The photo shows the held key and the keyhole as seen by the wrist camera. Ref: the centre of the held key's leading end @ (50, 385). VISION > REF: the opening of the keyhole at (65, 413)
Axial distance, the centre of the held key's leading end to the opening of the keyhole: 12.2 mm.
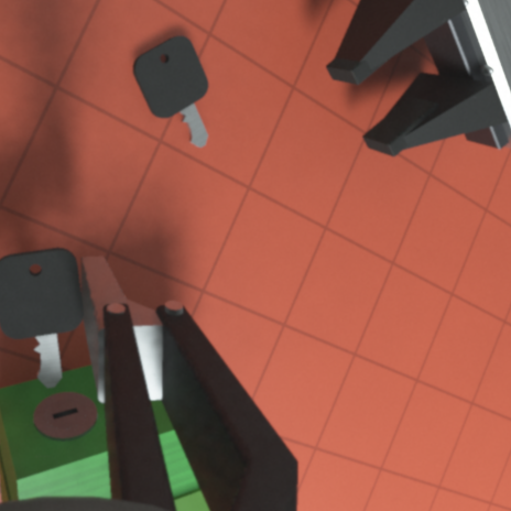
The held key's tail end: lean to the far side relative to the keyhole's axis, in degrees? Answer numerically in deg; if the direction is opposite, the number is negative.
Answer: 1.4

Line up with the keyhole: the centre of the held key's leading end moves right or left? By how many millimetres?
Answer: right, 4.2 mm

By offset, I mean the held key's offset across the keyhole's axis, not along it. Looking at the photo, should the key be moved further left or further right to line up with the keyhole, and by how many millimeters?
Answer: Further right, 4.2 mm

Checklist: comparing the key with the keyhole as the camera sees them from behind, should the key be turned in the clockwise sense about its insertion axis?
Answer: No

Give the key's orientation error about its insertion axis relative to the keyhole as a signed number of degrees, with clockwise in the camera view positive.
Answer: 13.4°

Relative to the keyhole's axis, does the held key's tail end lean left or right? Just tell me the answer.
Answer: left

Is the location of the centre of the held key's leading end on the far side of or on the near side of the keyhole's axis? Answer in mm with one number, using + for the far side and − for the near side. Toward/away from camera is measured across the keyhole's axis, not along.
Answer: -2.3

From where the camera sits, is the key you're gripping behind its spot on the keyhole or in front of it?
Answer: In front

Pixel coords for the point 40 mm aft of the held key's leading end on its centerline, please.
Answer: (35, 270)

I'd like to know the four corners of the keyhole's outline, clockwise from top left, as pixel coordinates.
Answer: (51, 414), (76, 407), (78, 412), (54, 419)

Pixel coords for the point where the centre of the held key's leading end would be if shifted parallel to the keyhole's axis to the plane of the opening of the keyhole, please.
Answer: (53, 419)

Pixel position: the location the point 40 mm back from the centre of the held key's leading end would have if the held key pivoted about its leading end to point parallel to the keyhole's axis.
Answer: (42, 270)
